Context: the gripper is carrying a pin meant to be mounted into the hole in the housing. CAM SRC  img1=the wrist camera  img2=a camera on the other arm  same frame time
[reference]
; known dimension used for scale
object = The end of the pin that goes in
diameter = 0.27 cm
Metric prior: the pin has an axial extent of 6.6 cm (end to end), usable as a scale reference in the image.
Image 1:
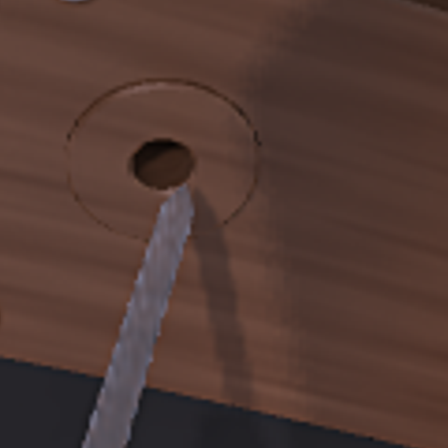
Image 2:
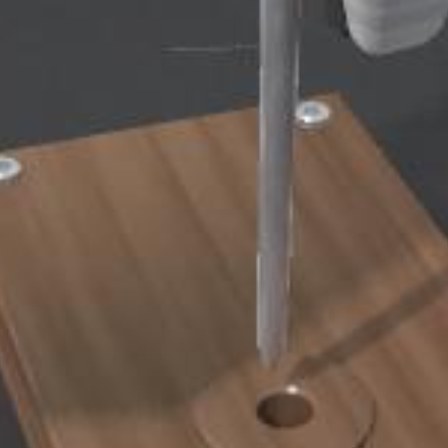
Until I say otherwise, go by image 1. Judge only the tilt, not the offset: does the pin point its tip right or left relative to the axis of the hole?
Right

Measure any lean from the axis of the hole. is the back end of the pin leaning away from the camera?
no

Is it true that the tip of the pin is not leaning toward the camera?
Yes
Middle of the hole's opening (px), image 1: (162, 167)
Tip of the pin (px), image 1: (185, 185)
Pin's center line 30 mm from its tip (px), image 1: (116, 408)
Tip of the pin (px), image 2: (270, 371)
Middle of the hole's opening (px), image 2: (285, 407)
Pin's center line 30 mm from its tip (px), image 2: (278, 101)
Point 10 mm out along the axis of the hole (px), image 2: (280, 318)
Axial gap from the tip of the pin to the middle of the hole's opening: 0.31 cm
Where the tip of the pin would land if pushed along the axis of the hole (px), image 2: (272, 398)
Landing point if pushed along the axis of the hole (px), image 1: (184, 165)
